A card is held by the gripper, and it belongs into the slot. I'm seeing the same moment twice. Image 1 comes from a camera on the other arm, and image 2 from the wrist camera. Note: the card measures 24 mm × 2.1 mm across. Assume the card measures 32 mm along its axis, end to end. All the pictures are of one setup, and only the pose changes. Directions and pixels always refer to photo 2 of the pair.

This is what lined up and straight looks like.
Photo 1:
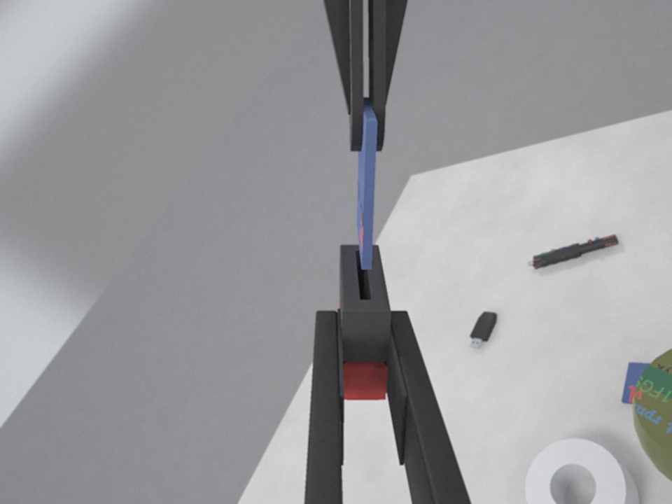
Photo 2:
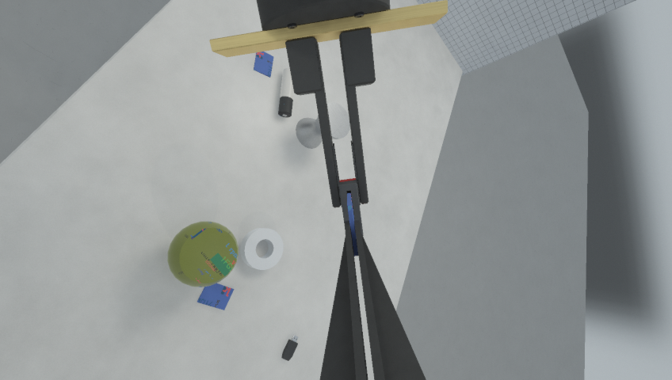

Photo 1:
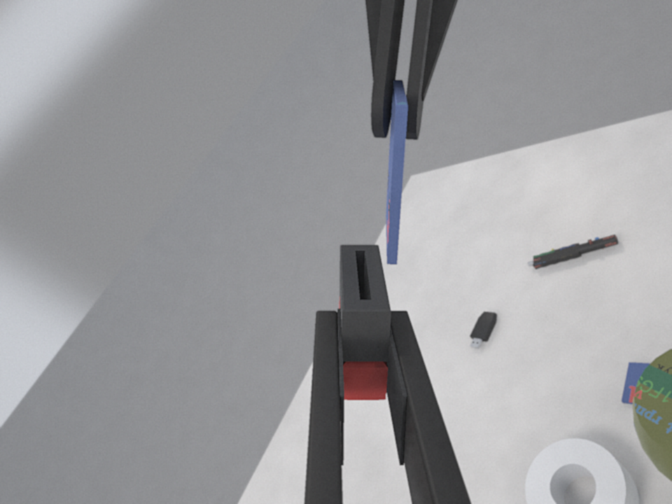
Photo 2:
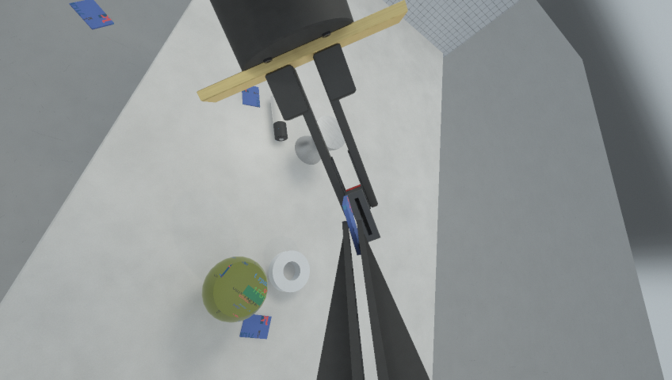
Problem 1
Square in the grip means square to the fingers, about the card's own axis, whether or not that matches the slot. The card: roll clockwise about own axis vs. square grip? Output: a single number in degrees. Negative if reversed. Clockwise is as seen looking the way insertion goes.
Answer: -9
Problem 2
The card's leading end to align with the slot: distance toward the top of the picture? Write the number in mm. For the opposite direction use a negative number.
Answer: -3.1
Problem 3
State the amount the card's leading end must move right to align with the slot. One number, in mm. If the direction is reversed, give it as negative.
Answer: +7.3
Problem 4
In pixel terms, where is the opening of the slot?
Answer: (363, 216)
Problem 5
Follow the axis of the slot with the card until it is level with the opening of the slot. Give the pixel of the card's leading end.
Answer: (351, 211)
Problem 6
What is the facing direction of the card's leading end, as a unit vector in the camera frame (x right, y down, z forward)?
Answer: [0.05, -0.11, 0.99]

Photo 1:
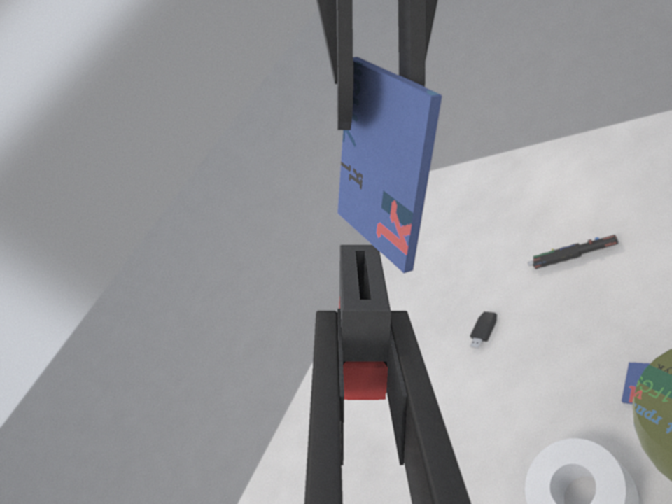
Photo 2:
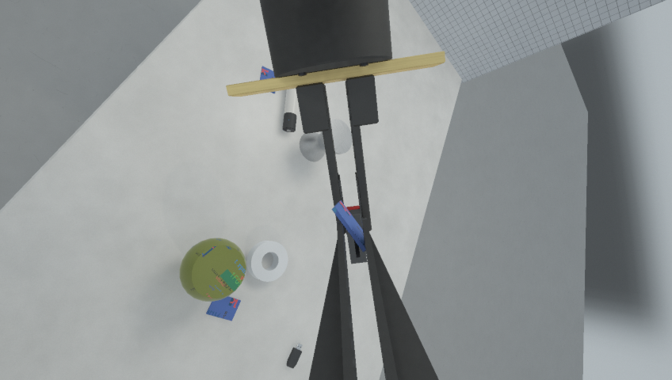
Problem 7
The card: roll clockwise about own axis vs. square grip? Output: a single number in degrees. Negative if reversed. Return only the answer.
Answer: -29
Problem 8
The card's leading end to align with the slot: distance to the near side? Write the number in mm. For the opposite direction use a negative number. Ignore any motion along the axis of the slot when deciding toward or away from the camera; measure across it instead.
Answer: -18.5
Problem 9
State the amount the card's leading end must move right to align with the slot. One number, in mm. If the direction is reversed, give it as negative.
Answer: +1.0
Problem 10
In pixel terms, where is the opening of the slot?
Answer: (355, 239)
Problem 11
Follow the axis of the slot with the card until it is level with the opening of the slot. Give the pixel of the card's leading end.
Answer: (351, 211)
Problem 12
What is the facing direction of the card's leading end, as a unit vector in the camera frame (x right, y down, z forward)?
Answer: [0.10, -0.05, 0.99]

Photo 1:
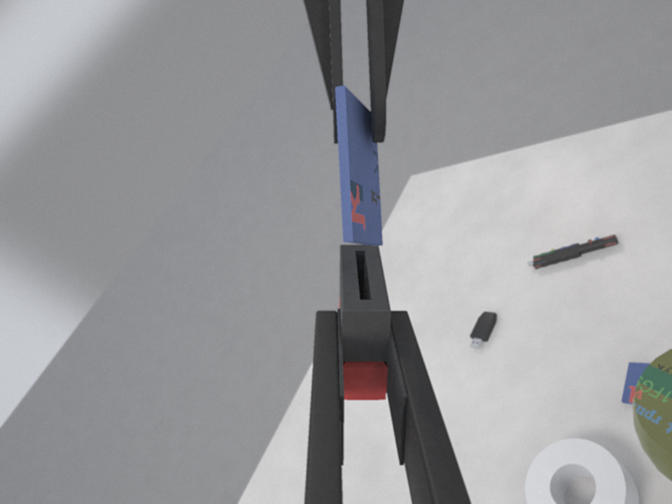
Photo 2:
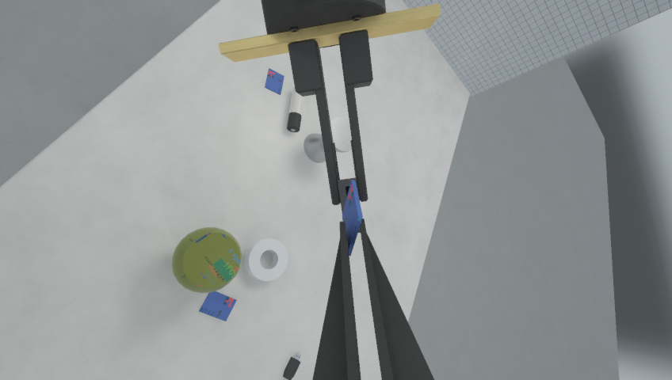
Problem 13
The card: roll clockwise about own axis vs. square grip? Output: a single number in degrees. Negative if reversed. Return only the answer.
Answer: +19
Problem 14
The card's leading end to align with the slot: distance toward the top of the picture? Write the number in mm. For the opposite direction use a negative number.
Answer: -5.9
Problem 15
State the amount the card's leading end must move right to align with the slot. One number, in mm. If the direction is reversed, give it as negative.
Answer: +0.7
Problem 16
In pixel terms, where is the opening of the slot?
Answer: (350, 206)
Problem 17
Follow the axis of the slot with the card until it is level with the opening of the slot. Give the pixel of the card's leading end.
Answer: (348, 196)
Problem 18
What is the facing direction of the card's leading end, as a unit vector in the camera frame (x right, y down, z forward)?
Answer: [-0.05, -0.53, 0.85]

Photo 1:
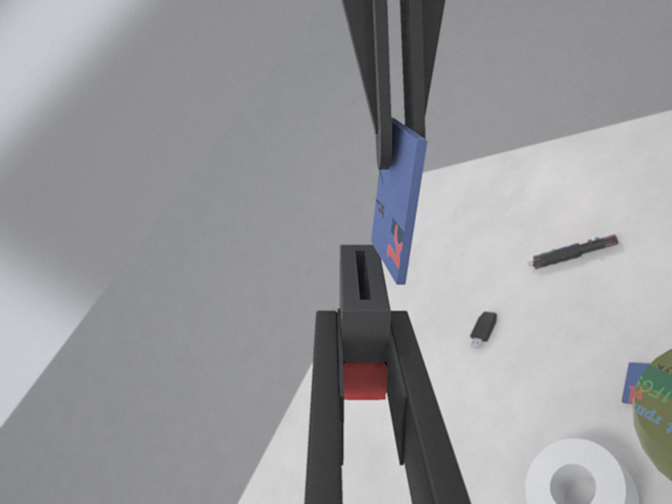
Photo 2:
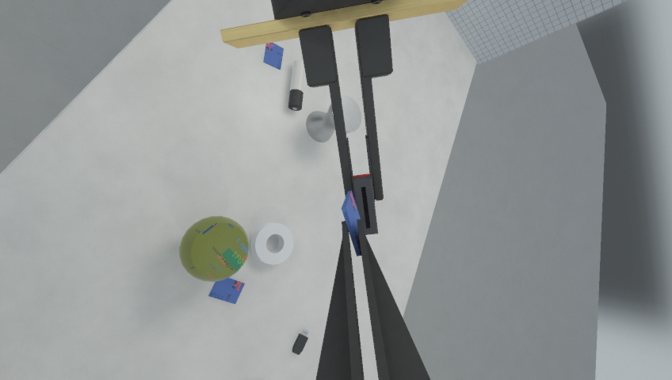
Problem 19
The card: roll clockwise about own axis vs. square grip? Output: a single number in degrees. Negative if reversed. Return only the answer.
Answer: -10
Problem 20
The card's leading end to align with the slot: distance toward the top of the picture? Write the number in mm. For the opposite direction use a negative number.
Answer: +1.0
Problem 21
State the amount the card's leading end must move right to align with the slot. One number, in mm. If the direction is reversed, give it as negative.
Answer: +5.6
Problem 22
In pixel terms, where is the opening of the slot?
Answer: (365, 207)
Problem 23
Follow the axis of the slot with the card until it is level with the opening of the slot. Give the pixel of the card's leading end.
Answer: (356, 209)
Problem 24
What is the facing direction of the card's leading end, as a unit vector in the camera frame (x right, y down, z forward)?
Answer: [0.14, -0.23, 0.96]

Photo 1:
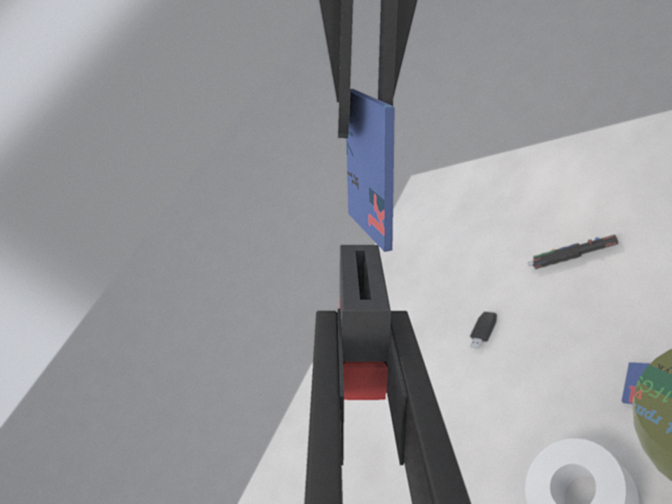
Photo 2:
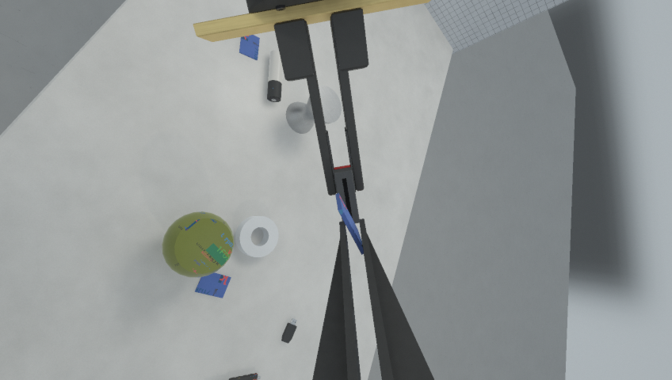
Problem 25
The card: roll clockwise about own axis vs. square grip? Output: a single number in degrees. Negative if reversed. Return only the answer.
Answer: -19
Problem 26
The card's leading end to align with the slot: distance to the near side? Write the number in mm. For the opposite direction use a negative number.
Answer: +5.4
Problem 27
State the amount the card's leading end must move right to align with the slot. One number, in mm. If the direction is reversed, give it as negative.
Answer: +1.5
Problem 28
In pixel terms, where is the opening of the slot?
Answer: (347, 198)
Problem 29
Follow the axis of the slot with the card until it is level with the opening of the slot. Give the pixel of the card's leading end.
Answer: (346, 207)
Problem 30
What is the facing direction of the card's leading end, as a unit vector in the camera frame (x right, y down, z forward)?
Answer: [-0.04, -0.21, 0.98]
